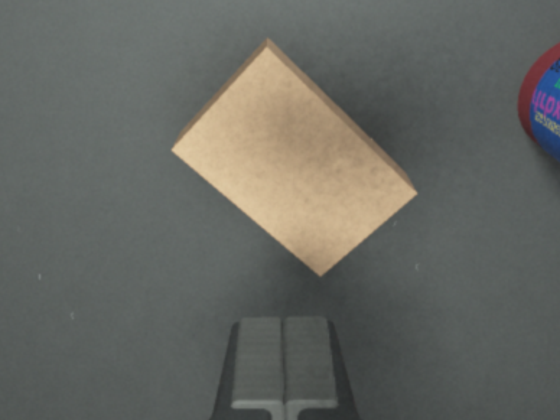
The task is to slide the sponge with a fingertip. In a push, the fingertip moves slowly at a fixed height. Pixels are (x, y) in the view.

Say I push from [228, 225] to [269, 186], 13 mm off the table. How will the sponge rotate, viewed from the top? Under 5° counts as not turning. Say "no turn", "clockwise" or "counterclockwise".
no turn
